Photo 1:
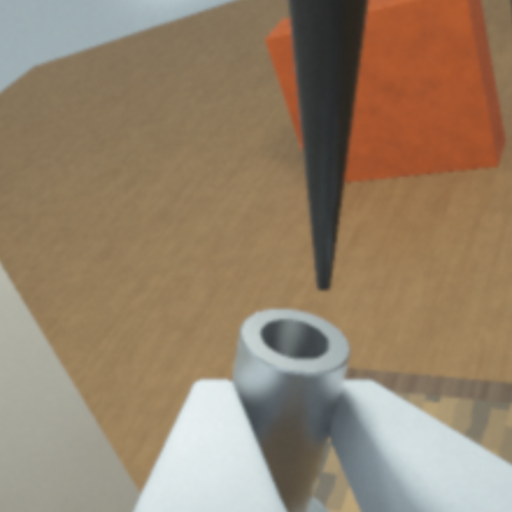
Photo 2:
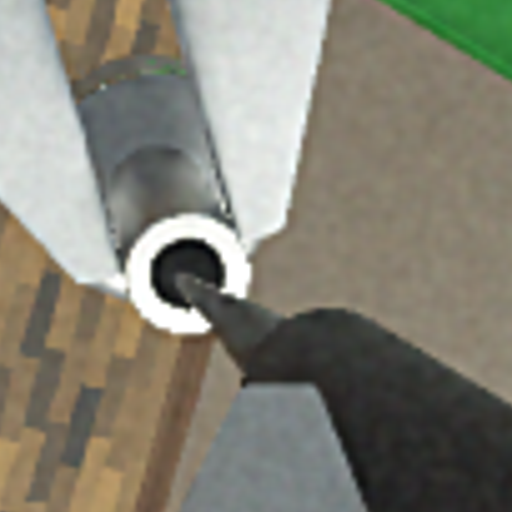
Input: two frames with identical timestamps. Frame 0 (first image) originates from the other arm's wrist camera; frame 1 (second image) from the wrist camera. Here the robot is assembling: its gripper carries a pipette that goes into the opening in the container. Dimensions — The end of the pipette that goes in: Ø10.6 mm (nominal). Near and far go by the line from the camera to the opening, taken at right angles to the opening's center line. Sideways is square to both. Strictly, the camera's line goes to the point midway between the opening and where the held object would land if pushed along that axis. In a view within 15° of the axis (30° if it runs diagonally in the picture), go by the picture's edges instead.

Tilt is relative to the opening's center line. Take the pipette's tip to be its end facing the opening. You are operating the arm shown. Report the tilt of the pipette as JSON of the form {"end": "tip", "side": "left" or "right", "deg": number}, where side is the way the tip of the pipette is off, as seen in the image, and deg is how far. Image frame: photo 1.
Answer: {"end": "tip", "side": "right", "deg": 9.3}
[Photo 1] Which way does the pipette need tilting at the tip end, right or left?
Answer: Left
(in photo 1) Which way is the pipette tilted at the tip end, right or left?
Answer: Right
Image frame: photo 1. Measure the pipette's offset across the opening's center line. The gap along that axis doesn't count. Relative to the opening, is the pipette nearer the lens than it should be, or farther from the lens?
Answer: Nearer
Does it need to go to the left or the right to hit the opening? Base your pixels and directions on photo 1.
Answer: left
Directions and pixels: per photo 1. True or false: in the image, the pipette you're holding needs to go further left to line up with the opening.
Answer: True
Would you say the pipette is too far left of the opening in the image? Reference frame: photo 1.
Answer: No
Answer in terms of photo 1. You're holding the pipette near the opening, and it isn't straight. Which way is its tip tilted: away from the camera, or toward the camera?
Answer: away
